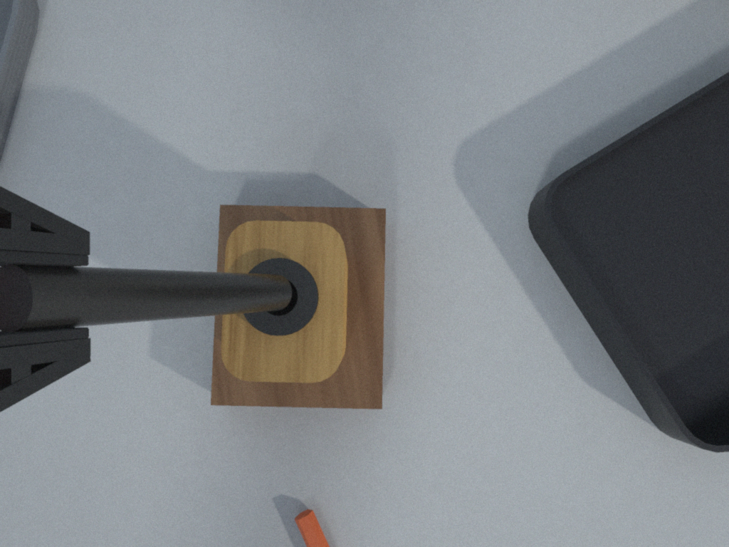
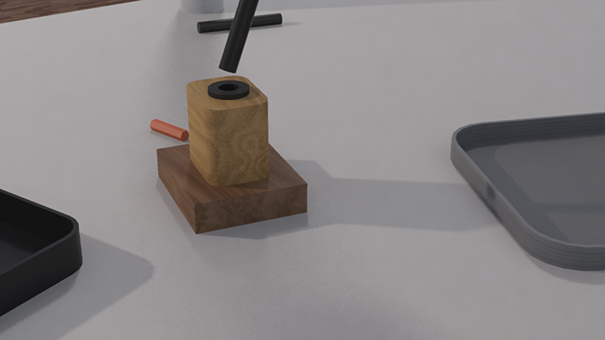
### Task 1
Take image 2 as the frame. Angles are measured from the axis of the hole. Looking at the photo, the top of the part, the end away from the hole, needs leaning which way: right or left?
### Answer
left
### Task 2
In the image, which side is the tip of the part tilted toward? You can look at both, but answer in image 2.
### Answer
Left
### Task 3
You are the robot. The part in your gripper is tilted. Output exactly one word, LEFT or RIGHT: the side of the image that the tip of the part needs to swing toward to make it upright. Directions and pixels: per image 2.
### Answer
RIGHT
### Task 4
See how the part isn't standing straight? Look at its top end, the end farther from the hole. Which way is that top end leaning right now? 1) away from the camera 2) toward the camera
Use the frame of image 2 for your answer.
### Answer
1
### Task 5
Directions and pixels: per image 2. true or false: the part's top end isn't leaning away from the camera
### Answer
false
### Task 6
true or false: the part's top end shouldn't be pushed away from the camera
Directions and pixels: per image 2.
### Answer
true
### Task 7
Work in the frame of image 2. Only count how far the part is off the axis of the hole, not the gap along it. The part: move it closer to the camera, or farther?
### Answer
Farther
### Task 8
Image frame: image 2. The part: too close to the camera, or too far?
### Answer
Too close
